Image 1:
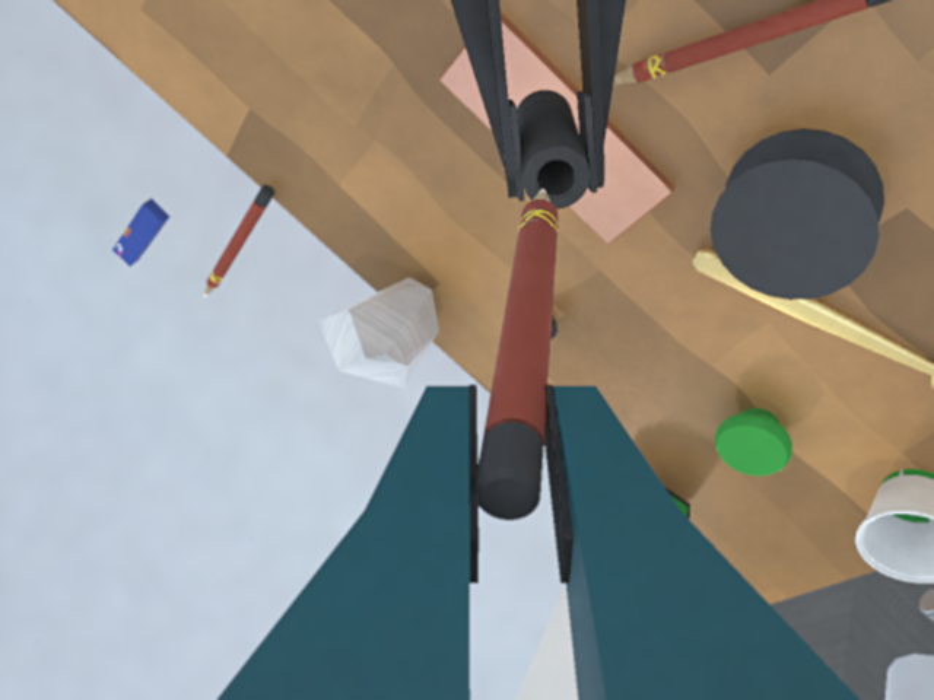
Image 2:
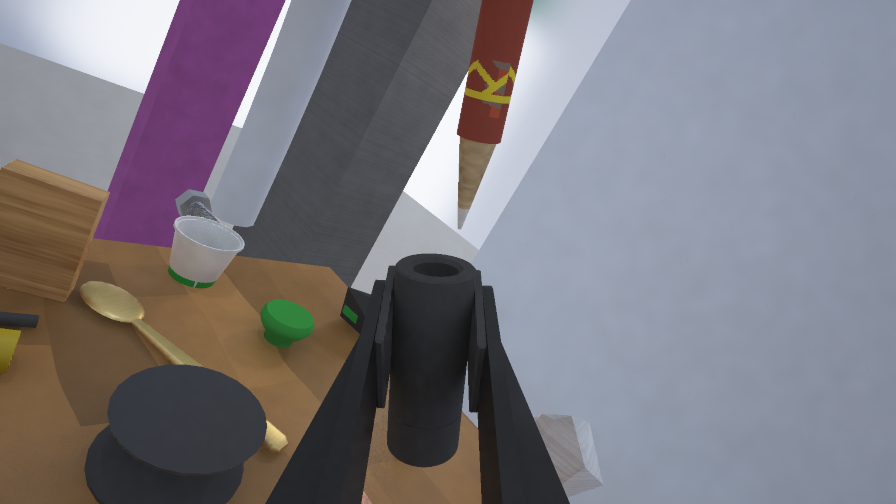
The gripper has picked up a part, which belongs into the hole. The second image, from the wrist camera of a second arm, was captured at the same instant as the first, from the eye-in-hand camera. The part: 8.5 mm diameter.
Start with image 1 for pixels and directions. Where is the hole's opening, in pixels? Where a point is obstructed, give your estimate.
[556, 179]
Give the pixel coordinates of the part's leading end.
[542, 190]
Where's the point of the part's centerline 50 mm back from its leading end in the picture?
[533, 272]
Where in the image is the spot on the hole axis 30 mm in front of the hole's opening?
[567, 232]
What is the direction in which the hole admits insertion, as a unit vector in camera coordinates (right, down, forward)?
[0.00, -0.57, 0.82]
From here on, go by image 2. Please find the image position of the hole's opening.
[436, 266]
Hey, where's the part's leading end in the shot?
[459, 228]
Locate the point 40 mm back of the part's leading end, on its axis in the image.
[505, 12]
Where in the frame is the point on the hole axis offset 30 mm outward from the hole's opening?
[447, 120]
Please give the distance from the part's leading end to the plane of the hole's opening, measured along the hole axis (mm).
9.1 mm
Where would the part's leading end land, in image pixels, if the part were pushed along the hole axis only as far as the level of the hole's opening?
[455, 270]
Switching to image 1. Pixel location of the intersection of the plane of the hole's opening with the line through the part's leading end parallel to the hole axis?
[540, 175]
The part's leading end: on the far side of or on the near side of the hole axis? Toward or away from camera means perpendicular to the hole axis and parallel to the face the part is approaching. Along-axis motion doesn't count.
near side
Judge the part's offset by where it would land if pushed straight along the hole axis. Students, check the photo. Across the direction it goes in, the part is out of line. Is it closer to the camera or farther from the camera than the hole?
Closer
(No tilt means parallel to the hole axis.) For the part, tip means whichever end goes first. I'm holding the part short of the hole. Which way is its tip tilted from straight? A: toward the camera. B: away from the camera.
B
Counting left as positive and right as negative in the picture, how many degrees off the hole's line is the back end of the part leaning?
5°
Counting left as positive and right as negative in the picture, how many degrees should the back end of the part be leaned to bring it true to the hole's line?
-5°
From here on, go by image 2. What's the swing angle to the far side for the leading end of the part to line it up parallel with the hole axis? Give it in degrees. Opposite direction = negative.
-6
